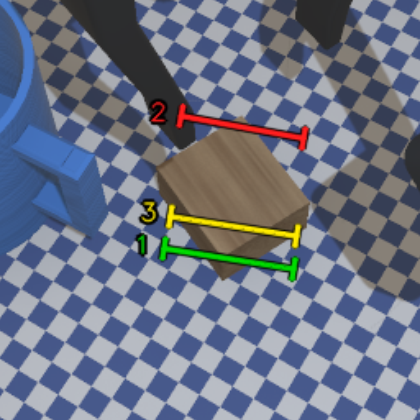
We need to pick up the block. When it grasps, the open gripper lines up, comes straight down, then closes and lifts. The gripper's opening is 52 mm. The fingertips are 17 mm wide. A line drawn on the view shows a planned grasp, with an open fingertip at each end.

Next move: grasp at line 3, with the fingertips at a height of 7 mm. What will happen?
A finger hits the block on the way in.
